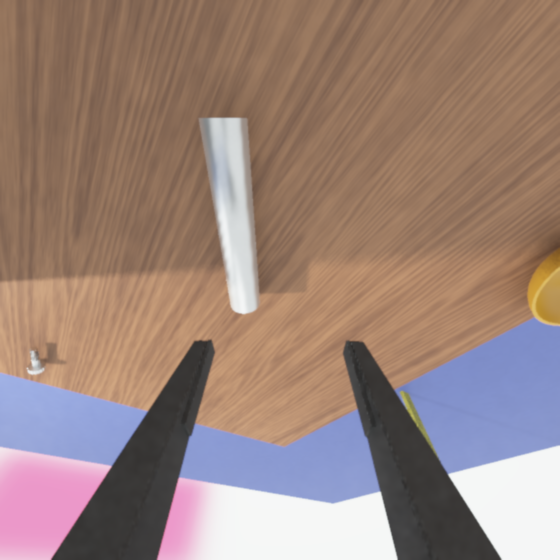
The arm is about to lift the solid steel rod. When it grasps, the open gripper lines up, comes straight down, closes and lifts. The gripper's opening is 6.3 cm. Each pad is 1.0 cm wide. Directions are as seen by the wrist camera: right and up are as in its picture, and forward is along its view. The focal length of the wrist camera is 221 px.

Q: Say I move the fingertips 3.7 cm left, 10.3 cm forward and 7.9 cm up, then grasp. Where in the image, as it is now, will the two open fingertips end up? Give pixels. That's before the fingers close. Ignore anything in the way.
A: (207, 230) and (273, 231)

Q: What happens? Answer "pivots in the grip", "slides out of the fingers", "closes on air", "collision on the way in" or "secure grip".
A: secure grip
